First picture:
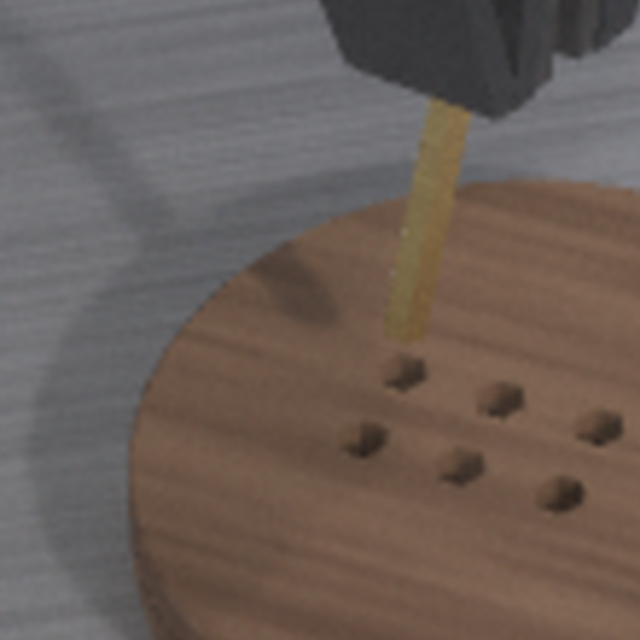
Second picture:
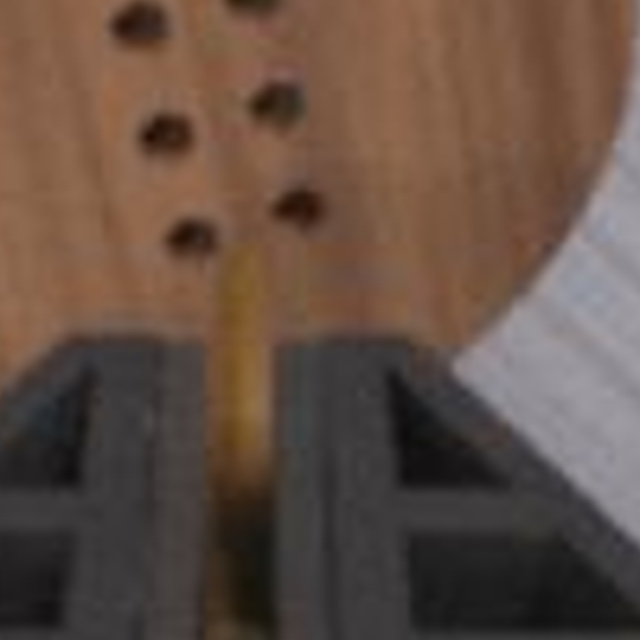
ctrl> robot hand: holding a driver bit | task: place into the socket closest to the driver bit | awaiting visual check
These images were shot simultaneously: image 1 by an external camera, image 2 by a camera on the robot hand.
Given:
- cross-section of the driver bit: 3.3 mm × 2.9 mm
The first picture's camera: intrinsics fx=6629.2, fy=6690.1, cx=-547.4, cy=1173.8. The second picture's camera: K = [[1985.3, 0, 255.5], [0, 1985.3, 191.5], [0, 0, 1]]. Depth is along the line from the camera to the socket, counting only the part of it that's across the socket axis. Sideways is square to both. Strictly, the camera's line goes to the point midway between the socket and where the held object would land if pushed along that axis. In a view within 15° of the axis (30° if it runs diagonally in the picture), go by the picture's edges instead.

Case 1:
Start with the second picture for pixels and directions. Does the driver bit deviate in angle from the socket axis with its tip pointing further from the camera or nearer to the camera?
Further

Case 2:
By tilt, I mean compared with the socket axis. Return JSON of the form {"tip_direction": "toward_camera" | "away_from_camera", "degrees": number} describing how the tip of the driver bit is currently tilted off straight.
{"tip_direction": "away_from_camera", "degrees": 9}

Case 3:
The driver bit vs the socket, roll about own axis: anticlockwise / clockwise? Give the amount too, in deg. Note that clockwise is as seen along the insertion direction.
Hard to tell from this view: probably between 30 degrees clockwise and 0 degrees. I'd look again from closer, or from another side.

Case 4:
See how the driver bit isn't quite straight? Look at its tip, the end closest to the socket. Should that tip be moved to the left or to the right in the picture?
Left

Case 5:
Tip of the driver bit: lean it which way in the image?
Left

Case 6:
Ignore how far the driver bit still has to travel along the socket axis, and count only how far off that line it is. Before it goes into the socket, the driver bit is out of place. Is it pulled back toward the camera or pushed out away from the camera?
Pulled back

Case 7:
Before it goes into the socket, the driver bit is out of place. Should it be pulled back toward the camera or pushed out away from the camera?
Pushed out

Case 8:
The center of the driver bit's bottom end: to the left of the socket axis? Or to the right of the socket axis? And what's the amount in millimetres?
2 mm right

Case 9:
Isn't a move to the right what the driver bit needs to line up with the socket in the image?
No

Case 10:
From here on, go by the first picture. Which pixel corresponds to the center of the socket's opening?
x=402, y=372

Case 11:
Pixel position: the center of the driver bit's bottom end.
x=404, y=331

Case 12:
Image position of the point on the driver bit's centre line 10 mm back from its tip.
x=428, y=211

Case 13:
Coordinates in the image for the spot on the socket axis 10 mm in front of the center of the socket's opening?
x=398, y=267

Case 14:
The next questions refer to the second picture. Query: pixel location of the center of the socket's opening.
x=192, y=243

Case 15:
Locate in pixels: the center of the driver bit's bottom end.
x=241, y=265

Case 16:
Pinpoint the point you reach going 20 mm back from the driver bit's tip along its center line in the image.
x=240, y=432

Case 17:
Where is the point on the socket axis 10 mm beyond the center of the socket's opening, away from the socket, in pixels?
x=228, y=323

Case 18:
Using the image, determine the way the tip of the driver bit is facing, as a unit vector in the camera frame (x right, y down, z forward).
[0.00, -0.38, 0.93]

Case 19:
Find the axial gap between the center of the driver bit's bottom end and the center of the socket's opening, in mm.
6

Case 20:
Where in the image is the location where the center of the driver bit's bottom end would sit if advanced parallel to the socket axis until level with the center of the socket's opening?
x=219, y=218

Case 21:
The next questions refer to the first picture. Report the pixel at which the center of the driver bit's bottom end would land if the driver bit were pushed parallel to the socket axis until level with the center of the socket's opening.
x=406, y=395

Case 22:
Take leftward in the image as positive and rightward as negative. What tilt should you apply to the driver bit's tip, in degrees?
-11°

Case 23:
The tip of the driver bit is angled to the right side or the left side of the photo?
It is angled to the left side.

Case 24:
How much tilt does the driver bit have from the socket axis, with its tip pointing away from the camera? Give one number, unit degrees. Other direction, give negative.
-8

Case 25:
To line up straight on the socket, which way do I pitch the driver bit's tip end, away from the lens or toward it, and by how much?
Away from the lens, 8°
